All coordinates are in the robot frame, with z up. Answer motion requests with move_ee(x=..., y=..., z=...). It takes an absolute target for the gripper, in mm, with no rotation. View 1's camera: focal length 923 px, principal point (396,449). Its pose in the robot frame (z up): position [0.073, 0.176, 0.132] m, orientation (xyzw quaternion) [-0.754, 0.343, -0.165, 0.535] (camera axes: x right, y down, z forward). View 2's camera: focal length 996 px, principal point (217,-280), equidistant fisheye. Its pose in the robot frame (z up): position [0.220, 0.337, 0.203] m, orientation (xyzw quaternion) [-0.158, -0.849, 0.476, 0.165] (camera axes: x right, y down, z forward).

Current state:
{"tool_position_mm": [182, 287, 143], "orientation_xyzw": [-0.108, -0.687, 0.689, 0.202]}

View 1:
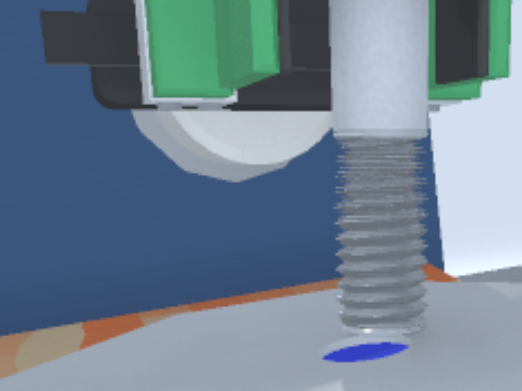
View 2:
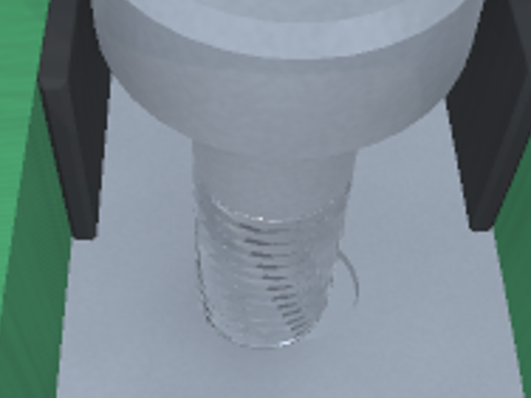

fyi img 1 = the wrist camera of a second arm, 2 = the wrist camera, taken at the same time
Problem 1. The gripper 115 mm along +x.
move_ee(x=297, y=287, z=143)

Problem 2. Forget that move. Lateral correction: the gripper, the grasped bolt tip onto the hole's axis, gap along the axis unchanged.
move_ee(x=177, y=286, z=143)
